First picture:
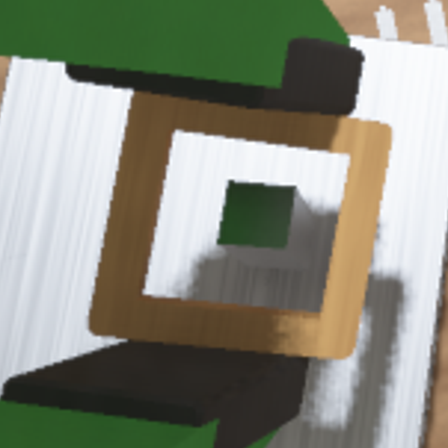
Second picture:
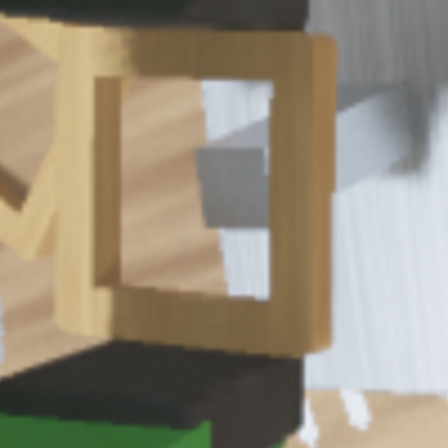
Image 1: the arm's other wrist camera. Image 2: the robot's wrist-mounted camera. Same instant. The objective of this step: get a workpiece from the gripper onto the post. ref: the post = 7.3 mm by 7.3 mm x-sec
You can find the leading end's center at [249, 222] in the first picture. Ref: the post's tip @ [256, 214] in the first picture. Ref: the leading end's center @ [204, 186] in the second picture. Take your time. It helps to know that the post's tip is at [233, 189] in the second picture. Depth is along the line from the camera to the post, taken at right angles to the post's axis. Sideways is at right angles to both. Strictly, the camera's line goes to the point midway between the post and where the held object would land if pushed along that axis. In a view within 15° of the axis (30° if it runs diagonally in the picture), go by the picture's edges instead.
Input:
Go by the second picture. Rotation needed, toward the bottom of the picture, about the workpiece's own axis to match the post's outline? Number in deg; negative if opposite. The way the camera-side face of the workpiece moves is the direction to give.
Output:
-2
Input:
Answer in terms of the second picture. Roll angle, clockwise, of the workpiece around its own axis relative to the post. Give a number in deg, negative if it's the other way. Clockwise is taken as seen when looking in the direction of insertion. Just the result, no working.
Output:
+2
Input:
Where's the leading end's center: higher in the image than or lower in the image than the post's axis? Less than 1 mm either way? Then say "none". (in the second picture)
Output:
Higher
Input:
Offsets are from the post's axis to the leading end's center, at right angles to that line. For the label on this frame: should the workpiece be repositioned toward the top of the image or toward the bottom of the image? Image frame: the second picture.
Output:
Bottom
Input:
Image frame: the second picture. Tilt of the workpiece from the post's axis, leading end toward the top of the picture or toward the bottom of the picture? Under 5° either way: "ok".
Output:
Down
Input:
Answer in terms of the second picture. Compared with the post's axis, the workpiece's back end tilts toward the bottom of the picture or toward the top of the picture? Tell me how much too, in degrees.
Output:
11° up
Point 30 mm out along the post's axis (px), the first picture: [220, 176]
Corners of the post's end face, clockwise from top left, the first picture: [227, 179], [296, 186], [286, 249], [216, 243]
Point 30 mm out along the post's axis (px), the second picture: [44, 286]
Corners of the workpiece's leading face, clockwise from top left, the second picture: [87, 29], [339, 34], [336, 352], [84, 326]
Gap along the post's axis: 4.9 mm
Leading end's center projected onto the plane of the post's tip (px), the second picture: [231, 173]
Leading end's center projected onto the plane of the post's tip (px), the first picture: [254, 227]
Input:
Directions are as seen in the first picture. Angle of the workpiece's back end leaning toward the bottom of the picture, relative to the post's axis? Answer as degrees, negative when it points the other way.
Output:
+12
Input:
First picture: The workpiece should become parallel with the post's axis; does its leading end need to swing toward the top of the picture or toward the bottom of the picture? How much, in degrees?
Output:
12° down
